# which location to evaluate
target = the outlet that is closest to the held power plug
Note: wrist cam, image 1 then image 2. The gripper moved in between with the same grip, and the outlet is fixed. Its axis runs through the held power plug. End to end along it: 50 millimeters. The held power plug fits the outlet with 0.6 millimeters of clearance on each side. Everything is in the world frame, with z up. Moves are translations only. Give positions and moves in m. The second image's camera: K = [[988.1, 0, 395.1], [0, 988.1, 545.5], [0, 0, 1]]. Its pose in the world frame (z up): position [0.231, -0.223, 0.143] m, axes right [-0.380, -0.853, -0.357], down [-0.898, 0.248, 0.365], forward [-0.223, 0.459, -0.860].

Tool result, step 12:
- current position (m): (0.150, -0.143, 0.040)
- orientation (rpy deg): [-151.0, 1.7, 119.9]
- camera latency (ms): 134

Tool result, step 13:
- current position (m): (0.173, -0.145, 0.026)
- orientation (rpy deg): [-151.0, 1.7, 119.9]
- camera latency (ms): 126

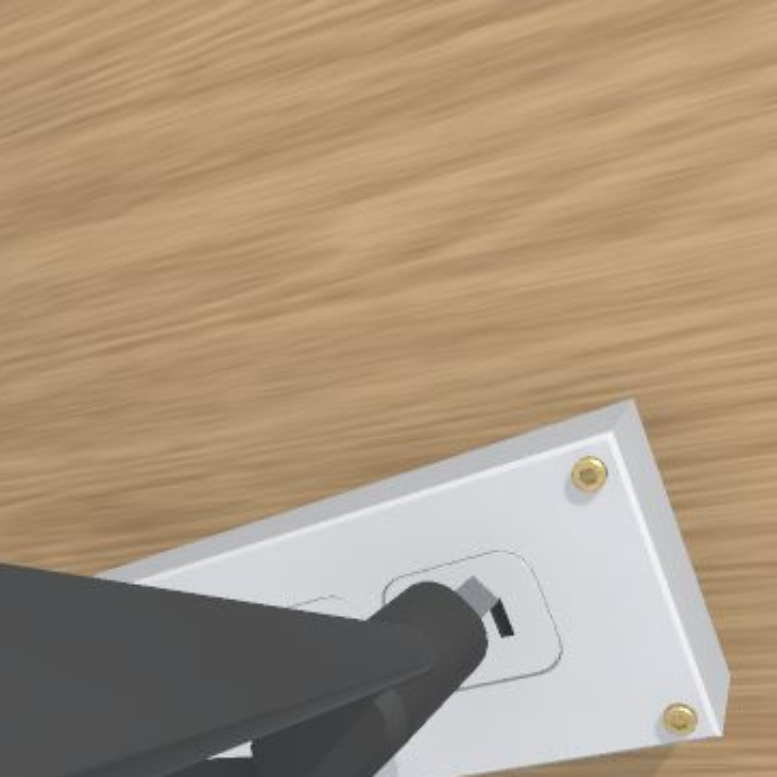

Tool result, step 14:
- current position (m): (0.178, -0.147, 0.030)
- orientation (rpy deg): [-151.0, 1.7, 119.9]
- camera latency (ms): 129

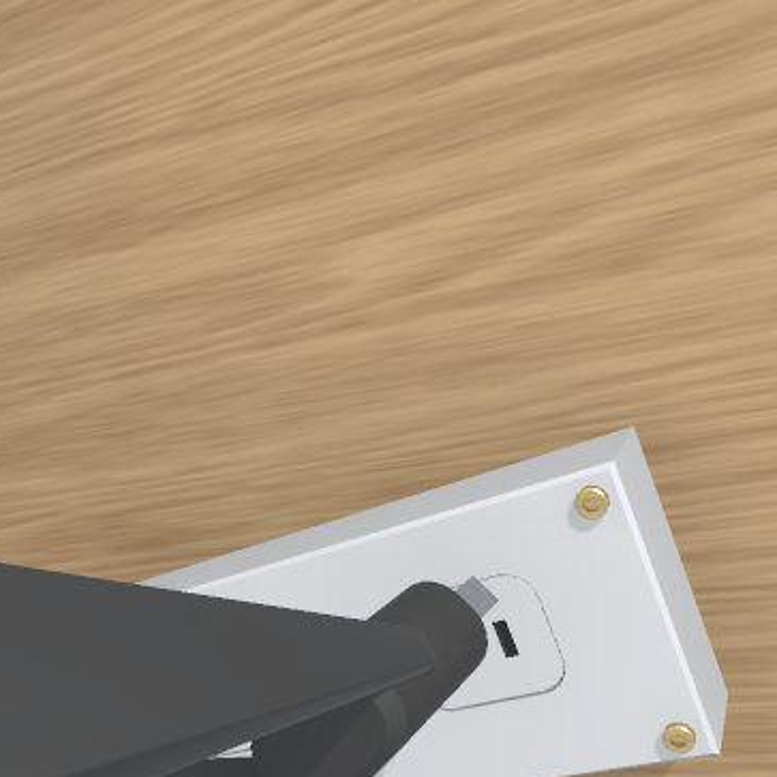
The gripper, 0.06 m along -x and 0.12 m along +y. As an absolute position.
(0.118, -0.027, 0.030)
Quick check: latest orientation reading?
[-151.0, 1.7, 119.9]
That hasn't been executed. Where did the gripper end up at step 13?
(0.173, -0.145, 0.026)
